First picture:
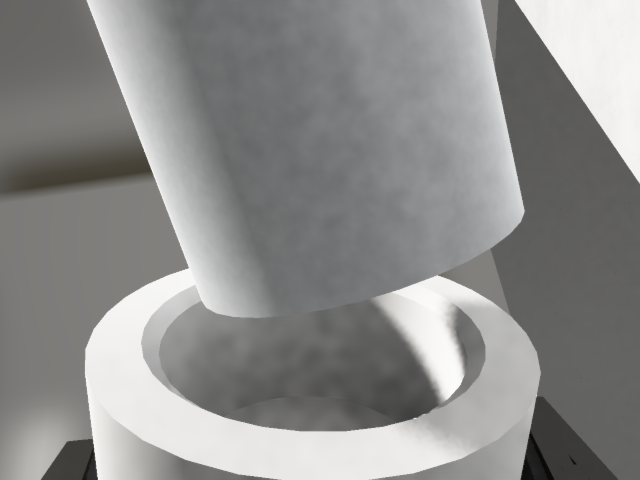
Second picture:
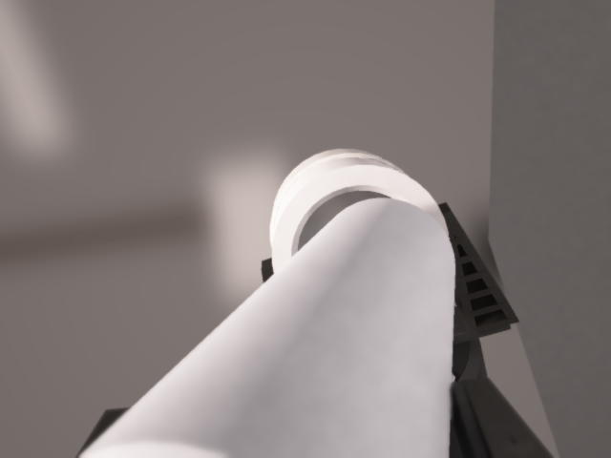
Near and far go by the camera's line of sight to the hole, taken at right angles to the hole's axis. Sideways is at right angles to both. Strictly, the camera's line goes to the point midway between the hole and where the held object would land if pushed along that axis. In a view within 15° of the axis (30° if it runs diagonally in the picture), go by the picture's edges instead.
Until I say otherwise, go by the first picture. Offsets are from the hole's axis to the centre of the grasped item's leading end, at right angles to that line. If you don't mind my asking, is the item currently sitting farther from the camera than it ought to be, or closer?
closer
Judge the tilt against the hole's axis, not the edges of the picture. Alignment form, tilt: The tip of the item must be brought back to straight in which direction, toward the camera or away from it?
The tip must be brought back 2.9° away from the camera.
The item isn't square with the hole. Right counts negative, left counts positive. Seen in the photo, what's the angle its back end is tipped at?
19.1°
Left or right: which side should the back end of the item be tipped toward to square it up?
Right
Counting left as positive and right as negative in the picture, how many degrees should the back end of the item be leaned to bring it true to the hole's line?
-19.1°
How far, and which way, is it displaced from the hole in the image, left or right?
5 mm right
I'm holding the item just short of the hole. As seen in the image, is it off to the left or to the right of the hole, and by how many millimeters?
To the right, 5 mm
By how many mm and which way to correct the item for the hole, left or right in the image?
5 mm left
